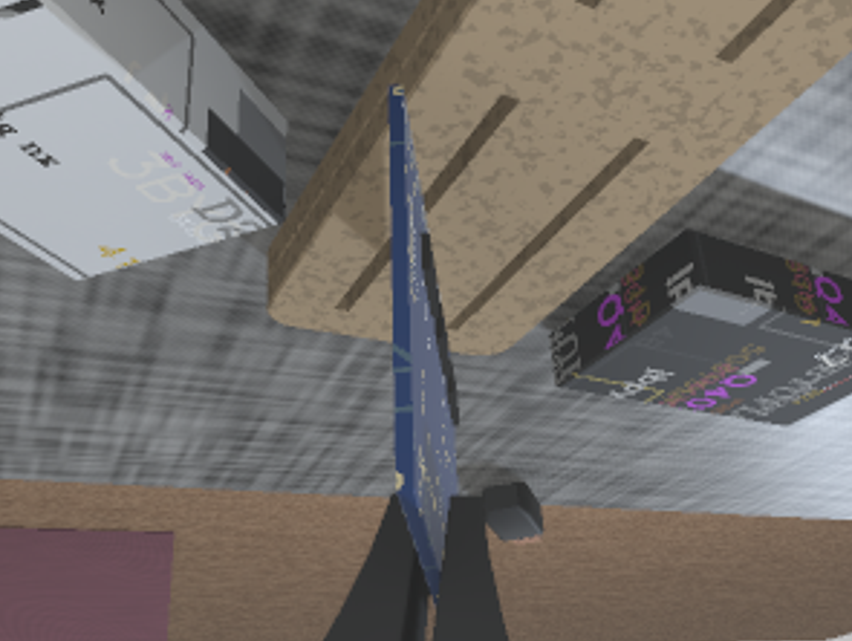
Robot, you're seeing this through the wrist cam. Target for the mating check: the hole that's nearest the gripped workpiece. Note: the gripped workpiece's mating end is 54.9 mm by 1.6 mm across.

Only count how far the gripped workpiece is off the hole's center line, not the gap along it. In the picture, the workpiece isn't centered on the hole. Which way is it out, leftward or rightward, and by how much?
Rightward, 1.4 mm
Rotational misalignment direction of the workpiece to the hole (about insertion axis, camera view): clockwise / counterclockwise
counterclockwise
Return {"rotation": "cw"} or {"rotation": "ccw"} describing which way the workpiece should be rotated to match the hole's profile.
{"rotation": "cw"}
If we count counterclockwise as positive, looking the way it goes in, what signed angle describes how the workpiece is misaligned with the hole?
31°
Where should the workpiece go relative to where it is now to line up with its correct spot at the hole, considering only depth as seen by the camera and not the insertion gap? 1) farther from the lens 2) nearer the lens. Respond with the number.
1
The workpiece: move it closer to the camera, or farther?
Farther
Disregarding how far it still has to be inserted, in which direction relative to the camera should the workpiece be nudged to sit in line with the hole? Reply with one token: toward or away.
away
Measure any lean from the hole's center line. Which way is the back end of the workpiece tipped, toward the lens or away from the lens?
Toward the lens
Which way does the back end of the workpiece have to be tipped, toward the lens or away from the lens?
Away from the lens
